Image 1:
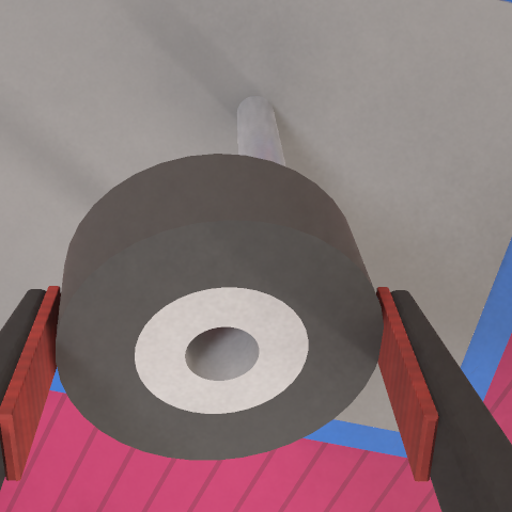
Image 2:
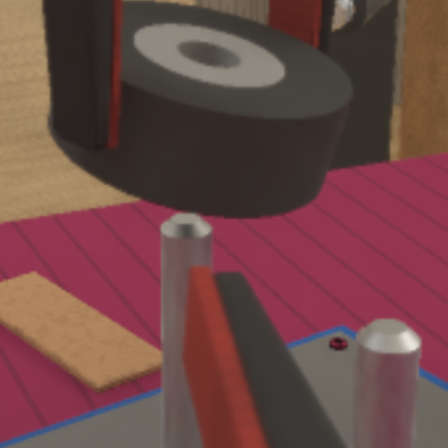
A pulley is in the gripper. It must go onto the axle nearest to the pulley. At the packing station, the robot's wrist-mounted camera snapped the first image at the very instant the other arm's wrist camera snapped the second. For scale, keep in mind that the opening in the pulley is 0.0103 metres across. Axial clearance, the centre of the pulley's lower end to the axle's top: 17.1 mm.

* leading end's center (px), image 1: [212, 277]
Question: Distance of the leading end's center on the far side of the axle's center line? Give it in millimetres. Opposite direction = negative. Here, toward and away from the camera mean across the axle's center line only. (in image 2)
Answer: -12
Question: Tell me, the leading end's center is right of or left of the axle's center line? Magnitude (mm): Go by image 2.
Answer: 0 mm
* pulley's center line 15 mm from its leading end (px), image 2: [205, 66]
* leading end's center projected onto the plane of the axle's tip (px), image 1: [213, 235]
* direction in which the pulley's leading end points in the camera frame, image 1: [-0.10, -0.57, 0.81]
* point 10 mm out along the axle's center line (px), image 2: [185, 165]
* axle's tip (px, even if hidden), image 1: [266, 195]
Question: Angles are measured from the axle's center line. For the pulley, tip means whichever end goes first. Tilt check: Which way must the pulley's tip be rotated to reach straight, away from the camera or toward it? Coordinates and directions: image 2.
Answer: The tip must be rotated 4° toward the camera.
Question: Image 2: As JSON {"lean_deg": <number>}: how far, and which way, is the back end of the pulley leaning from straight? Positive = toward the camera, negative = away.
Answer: {"lean_deg": 4}
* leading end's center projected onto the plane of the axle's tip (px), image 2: [183, 246]
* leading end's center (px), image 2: [183, 150]
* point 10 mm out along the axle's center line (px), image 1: [268, 216]
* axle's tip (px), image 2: [185, 218]
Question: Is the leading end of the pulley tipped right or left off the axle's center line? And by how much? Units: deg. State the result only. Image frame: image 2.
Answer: left, 14 degrees
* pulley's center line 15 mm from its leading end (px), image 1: [220, 344]
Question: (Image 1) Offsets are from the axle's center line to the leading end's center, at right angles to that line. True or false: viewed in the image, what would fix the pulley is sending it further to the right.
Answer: True
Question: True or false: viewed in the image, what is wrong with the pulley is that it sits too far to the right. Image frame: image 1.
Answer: False
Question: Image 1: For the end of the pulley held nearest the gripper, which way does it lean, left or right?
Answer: right
